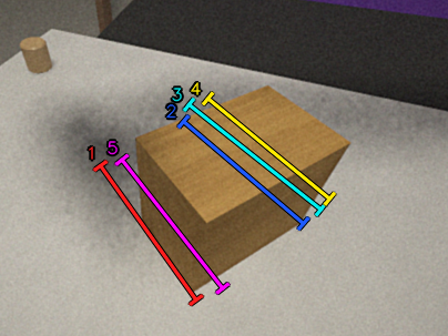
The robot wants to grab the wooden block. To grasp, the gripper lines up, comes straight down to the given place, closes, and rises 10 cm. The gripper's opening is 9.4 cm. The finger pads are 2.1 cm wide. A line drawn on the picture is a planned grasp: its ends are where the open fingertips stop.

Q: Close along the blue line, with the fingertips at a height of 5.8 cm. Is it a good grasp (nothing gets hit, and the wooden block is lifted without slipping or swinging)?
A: Yes.
